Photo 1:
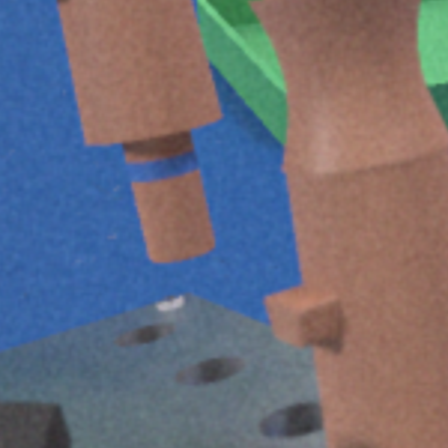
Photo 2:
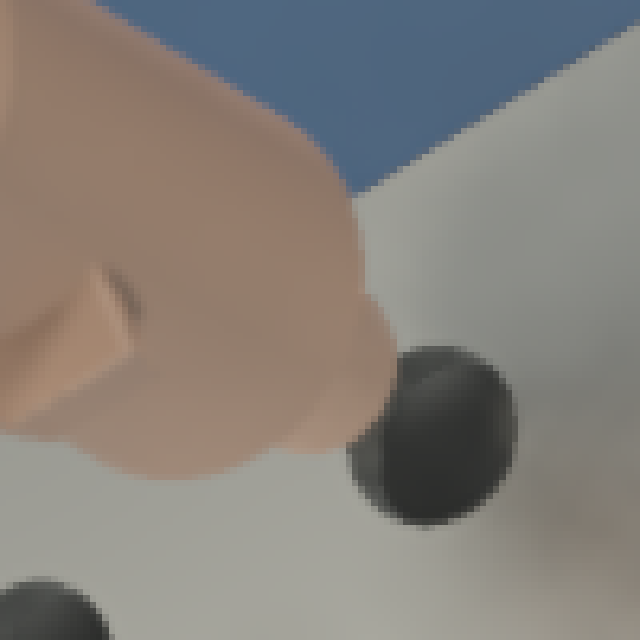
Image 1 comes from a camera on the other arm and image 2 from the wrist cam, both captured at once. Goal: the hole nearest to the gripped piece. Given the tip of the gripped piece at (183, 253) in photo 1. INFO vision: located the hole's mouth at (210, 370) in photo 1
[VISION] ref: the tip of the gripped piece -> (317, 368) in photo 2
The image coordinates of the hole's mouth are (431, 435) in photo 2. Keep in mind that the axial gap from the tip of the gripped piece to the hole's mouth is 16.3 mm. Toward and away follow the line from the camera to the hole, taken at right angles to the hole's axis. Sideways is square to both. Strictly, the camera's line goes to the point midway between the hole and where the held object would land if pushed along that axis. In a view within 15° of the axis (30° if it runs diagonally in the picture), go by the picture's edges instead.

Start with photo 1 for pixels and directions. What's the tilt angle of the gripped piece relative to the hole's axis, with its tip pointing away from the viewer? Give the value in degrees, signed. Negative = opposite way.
0

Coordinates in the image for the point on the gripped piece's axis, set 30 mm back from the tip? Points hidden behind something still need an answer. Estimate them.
(128, 15)

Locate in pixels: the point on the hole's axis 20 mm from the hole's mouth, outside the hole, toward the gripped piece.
(176, 225)

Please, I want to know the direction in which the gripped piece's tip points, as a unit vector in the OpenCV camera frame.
[0.17, 0.94, 0.29]

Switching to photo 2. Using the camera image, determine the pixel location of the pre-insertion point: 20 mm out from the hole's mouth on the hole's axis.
(289, 352)

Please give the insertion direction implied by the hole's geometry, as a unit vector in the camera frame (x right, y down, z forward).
[0.39, 0.01, 0.92]

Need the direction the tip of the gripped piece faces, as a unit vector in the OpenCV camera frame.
[0.38, 0.01, 0.92]

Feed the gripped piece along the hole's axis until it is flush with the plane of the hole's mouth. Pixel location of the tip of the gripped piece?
(431, 435)

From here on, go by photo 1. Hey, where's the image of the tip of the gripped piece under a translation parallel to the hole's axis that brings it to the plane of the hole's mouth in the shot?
(210, 370)
